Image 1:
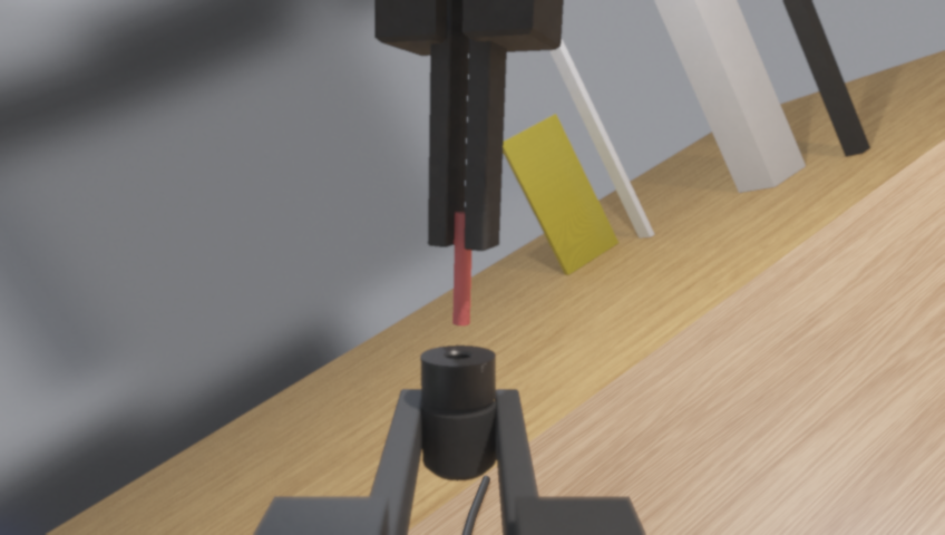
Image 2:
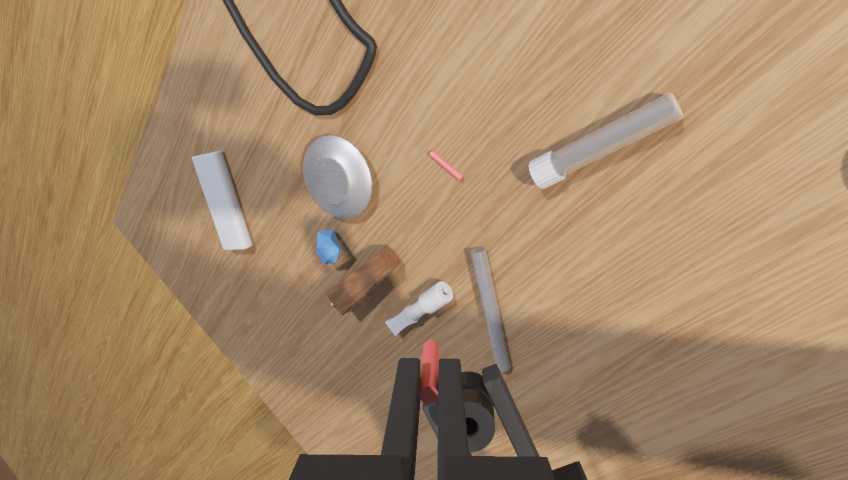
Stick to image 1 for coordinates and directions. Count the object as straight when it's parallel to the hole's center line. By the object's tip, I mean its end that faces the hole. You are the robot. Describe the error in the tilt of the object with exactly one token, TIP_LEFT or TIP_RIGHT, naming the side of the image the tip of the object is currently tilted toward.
TIP_LEFT
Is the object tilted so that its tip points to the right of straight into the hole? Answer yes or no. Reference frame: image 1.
no
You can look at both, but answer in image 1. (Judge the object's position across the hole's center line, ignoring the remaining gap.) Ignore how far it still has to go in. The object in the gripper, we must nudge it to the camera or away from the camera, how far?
To the camera, 25.8 mm.
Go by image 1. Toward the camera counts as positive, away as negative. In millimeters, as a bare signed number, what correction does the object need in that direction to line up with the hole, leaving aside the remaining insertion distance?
25.8
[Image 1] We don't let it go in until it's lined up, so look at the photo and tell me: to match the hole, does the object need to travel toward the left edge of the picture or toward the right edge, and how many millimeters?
Toward the left edge, 0.8 mm
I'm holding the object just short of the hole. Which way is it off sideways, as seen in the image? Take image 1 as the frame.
Right.
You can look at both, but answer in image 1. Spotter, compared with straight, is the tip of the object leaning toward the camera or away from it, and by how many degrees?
Away from the camera, 5°
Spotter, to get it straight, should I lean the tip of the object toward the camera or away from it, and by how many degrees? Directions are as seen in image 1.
Toward the camera, 5°
